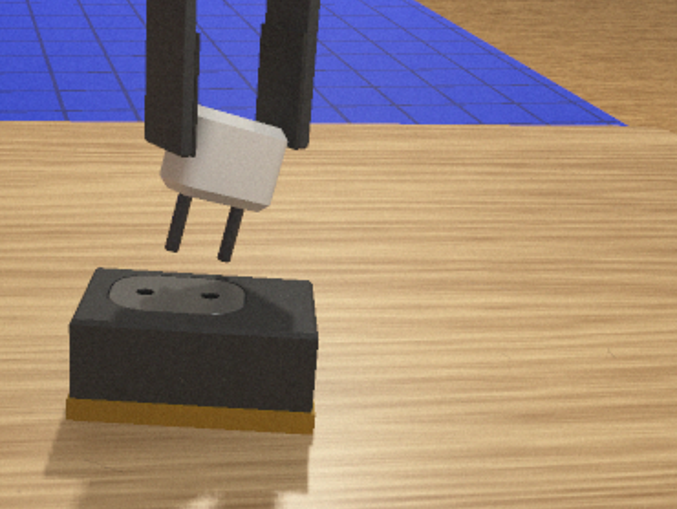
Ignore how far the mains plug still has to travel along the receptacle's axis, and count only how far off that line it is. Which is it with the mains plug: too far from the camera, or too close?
Too far from the camera, 16 mm.
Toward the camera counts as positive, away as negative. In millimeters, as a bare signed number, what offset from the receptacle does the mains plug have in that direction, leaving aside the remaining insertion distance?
-16
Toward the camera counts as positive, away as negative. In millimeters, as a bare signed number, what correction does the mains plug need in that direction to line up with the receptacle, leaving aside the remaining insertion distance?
16
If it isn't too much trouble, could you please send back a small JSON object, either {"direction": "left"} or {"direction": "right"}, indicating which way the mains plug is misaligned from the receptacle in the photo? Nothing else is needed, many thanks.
{"direction": "right"}
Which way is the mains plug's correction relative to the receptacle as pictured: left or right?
Left
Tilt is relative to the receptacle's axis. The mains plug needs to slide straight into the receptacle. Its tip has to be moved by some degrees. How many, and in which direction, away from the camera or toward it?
9 degrees, away from the camera.
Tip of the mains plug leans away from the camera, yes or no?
No
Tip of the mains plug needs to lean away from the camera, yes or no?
Yes
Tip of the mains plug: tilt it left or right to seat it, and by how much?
Right by 13°
